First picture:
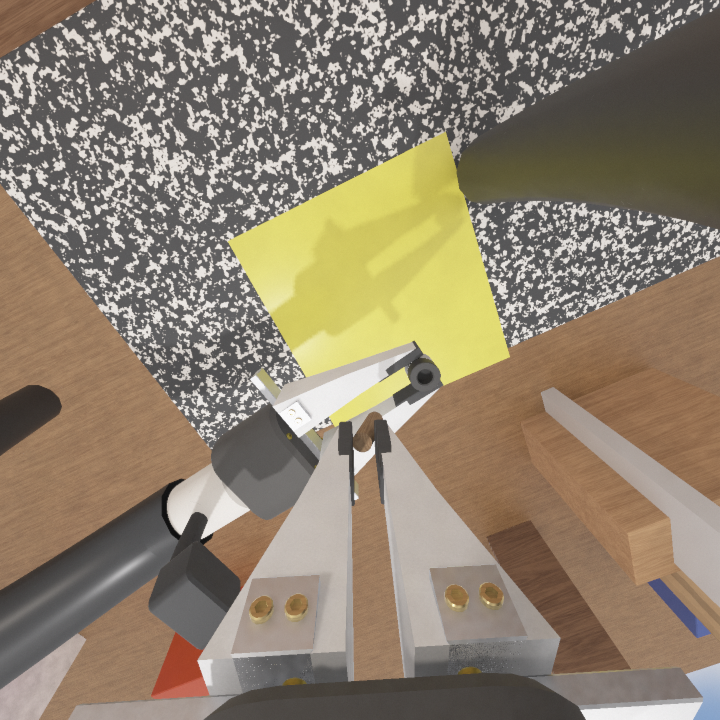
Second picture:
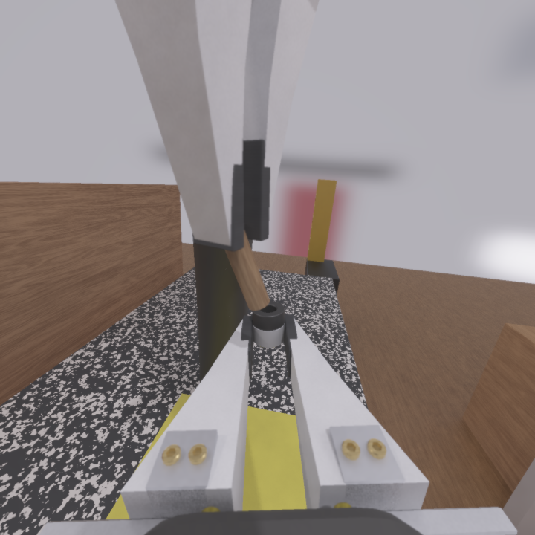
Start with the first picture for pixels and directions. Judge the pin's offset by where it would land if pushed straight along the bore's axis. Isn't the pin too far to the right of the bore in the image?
No

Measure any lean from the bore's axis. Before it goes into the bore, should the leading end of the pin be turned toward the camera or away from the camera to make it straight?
toward

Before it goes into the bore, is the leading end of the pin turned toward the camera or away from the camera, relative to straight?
away

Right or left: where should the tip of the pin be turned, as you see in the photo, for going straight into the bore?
left

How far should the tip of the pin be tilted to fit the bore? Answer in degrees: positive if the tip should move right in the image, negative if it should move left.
-9°

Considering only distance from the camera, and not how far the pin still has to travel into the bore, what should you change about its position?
Move it closer to the camera

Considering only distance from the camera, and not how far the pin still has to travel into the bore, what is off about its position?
It is too far from the camera

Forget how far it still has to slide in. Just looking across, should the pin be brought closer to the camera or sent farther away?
closer
